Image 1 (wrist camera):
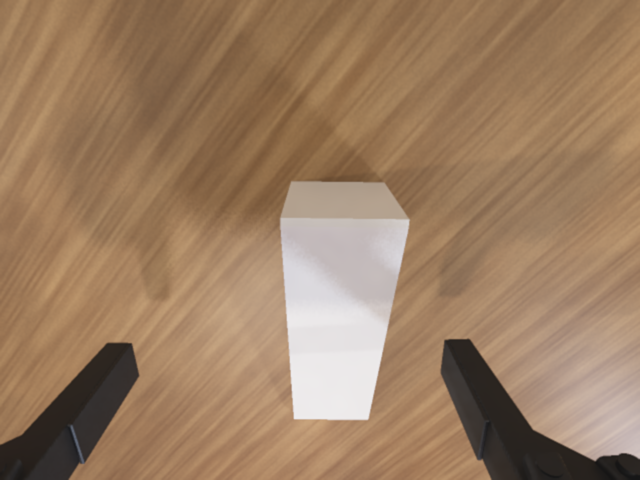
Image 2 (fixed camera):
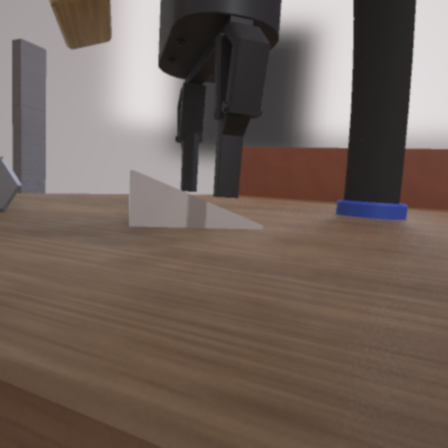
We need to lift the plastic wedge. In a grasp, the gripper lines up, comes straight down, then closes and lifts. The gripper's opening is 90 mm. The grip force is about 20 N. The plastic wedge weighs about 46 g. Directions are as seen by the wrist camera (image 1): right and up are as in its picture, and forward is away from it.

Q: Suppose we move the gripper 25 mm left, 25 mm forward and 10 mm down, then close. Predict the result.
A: A finger hits the plastic wedge on the way in.

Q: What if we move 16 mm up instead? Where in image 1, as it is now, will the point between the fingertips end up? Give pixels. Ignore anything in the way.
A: (288, 301)
